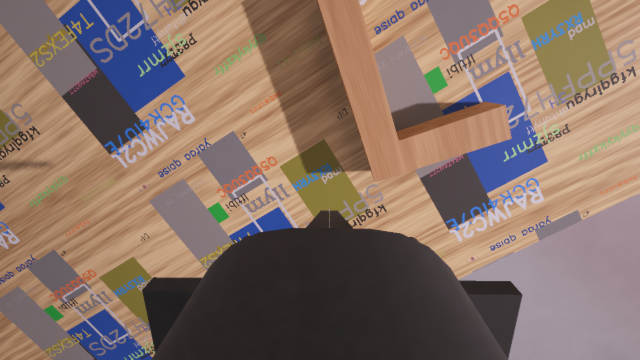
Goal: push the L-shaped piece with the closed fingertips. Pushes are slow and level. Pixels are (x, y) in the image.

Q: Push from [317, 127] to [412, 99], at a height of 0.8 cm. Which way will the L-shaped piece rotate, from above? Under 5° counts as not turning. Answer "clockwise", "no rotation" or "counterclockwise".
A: no rotation
